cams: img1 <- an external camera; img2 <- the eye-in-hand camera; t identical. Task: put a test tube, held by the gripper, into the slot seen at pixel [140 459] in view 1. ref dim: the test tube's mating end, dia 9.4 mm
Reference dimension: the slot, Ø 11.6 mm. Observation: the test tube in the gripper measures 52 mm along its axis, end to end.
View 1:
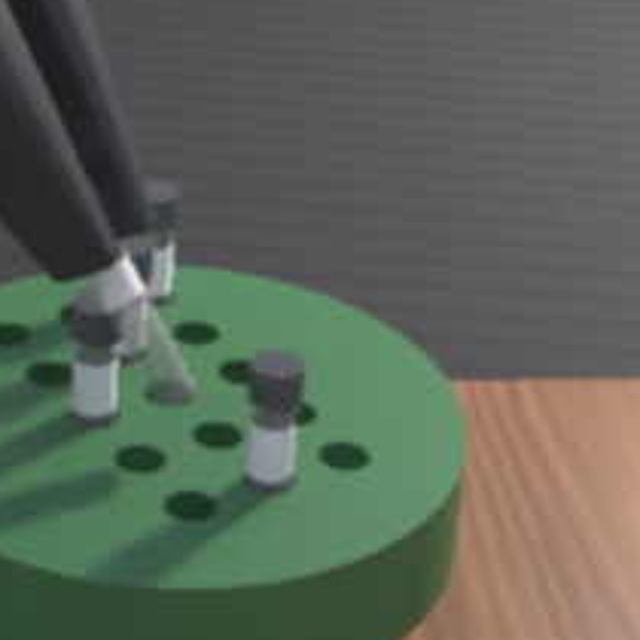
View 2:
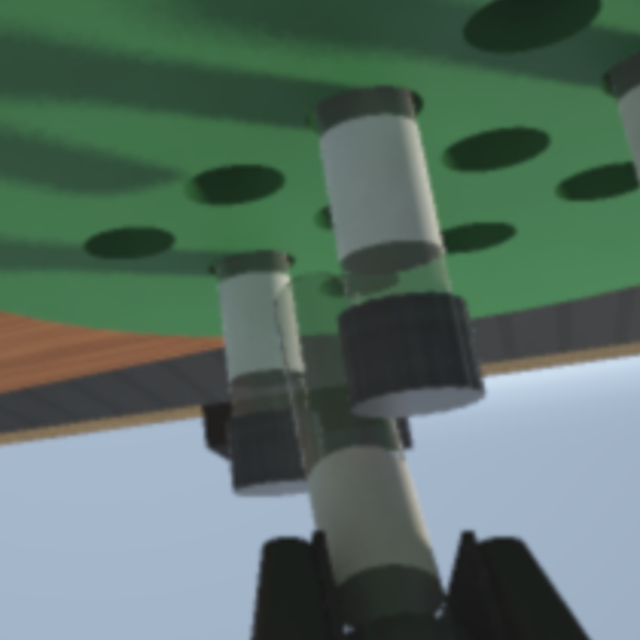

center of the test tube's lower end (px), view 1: [178, 397]
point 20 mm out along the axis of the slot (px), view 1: [144, 379]
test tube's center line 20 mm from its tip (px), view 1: [135, 319]
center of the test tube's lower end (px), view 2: [314, 301]
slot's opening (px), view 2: [233, 185]
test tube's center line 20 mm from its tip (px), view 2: [348, 438]
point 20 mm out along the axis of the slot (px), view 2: [256, 361]
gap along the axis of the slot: 12.5 mm
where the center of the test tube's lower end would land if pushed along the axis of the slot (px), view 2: [298, 197]
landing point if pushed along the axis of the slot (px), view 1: [175, 446]
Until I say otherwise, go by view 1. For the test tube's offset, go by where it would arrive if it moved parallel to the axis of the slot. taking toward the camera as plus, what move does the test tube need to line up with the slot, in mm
+5.7 mm
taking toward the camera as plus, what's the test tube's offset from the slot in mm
-5.7 mm
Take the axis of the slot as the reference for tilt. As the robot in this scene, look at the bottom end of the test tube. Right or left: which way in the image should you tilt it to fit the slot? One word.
left
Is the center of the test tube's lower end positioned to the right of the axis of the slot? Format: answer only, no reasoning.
yes
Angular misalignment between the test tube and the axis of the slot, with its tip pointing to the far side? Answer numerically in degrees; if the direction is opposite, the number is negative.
-10
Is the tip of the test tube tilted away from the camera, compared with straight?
No
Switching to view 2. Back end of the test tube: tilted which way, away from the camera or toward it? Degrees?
Toward the camera, 32°
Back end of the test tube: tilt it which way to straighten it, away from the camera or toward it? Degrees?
Away from the camera, 32°
